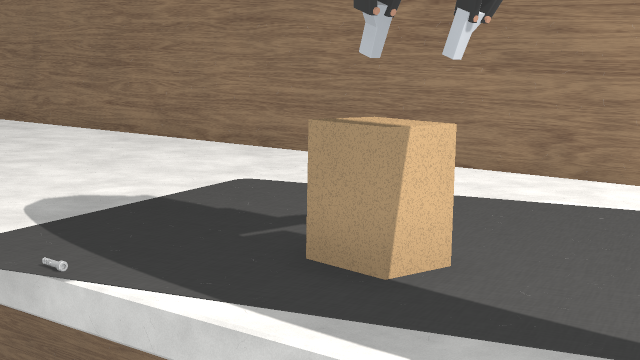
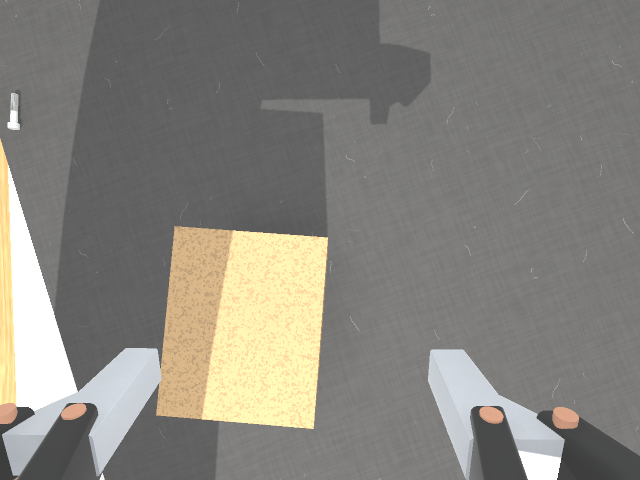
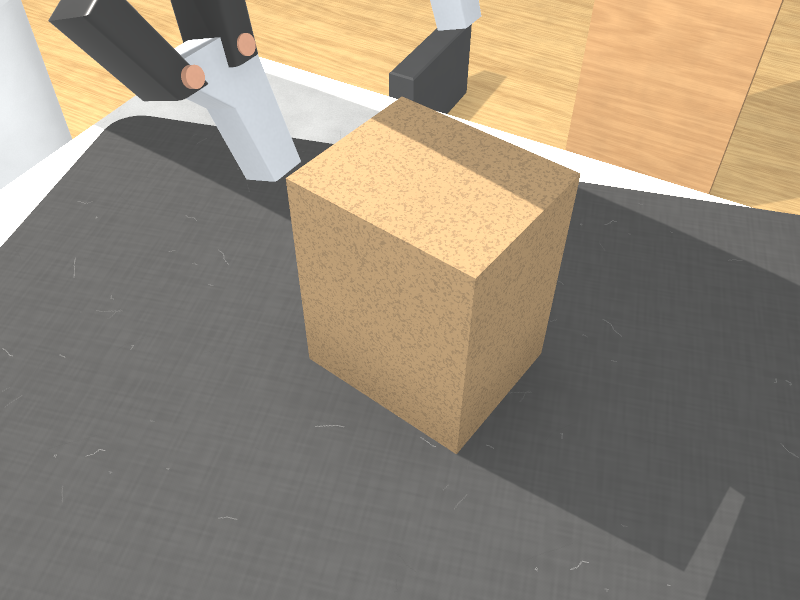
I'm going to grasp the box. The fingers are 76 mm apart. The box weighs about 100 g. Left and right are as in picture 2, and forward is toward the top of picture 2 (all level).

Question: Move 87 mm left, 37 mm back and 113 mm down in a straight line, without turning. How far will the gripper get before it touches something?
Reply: About 55 mm
